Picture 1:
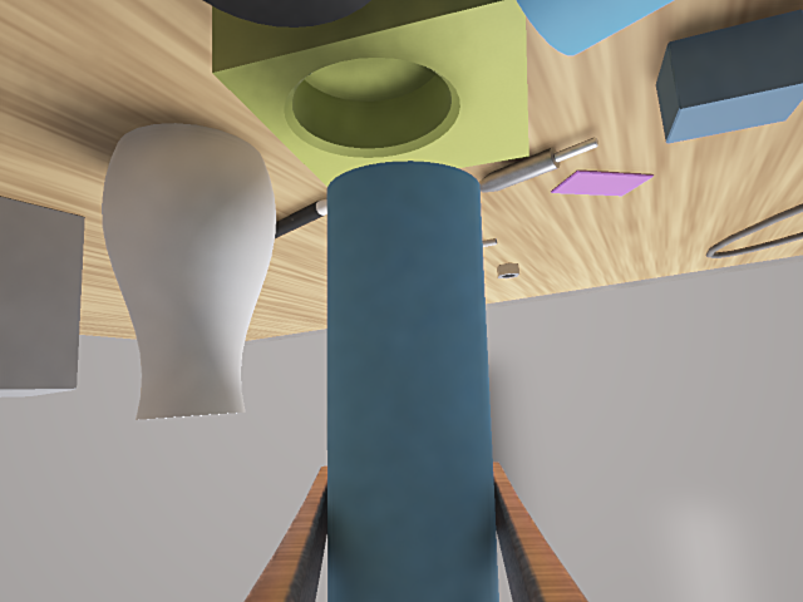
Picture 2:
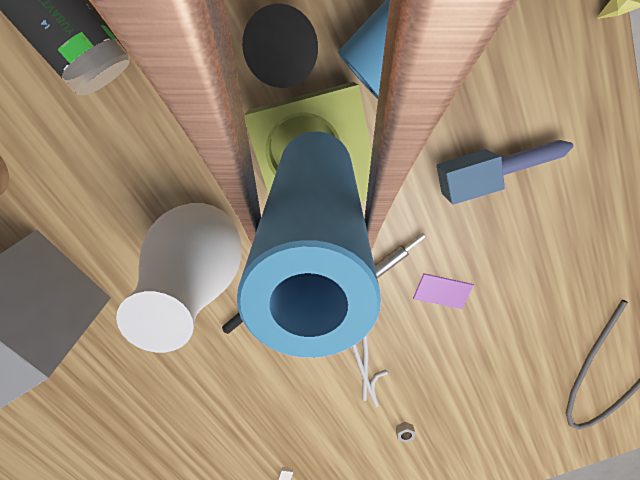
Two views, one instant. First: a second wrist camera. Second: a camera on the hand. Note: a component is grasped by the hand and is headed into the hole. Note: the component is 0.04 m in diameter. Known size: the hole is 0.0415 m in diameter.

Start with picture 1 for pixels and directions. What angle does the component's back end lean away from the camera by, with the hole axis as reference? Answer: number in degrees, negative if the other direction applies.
2
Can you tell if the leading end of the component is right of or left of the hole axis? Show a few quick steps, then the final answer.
Tip at [403, 193], hole at [373, 116]
Gap along the axis ≈ 20.3 mm
Pushed straight in, it lands at [398, 122]
Its miss has a component of 24.5 px right
Scale that way ≈ 3.76 px/mm
Offset = 24.5 / 3.76 = 6.5 mm
So: Right
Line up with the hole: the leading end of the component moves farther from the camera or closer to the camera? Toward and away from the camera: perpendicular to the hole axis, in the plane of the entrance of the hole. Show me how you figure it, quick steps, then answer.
Picture 1: tip at [403, 193], hole at [373, 116]
Picture 2: tip at [315, 167], hole at [303, 152]
Let g be the gap along the axis, d the offset away from picture 1's camera, and s the offset to the right in picture 1
s ≈ 6.5 mm
In picture 1 it looks 19.3 mm out along the axis: 0.85 g + 0.52 d - 0.01 s = 19.3
In picture 2 it looks 8.4 mm out along the axis: 0.22 g + 0.98 d = 8.4
Solving: g = 20.3 mm, d = 4.0 mm
So: Closer
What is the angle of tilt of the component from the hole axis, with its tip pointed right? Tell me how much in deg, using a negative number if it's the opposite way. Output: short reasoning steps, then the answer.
Tip at [403, 193]
50 mm back along its center line: [408, 385]
If it were straight, that would be at [417, 385]
The difference has a component of 9.4 px left
At about 4.05 px/mm, that's 9.4 / 4.05 = 2.3 mm
Its back end leans asin(2.3 / 50) = 3° that way, so its tip points right
So: 3
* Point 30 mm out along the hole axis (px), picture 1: [380, 224]
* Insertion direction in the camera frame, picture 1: [-0.07, -0.98, 0.18]
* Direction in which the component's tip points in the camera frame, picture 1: [-0.02, -0.99, 0.14]
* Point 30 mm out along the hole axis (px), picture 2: [304, 165]
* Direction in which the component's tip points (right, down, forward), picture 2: [0.00, -0.47, 0.88]
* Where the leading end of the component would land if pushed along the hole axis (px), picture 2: [314, 159]
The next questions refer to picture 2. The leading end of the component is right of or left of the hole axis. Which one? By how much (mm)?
6.5 mm right
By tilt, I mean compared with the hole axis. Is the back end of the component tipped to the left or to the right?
left
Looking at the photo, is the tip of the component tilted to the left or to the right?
To the right.
